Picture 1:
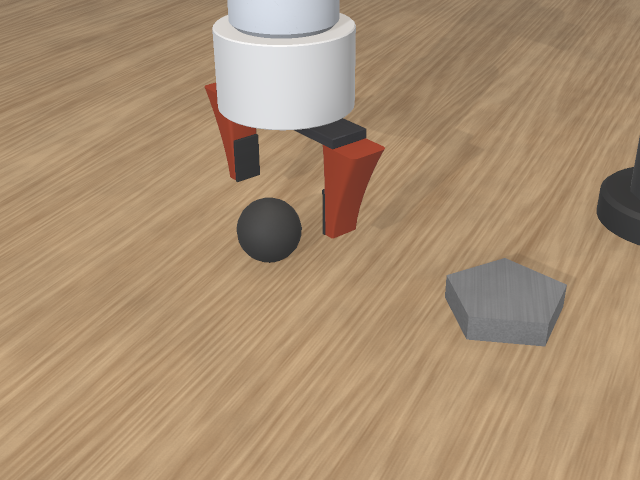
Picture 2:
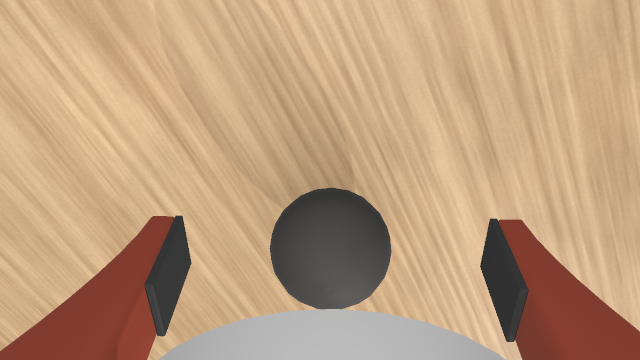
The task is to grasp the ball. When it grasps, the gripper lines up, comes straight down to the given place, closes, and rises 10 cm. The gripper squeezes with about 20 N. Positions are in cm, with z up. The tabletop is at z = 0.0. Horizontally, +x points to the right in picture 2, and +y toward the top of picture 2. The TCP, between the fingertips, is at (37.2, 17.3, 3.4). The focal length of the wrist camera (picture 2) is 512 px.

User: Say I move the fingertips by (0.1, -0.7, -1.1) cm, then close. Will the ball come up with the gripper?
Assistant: Yes

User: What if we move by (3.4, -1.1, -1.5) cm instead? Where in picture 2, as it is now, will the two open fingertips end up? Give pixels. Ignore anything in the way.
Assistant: (305, 239) and (572, 242)
